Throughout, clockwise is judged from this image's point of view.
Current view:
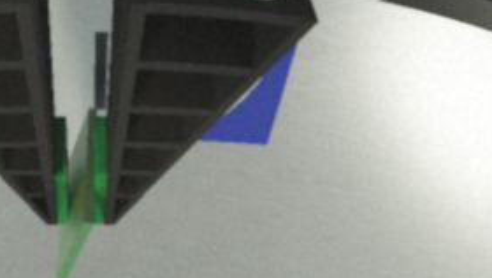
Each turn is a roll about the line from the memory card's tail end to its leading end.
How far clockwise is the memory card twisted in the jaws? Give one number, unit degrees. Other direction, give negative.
14.6
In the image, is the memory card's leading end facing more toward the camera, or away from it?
Away
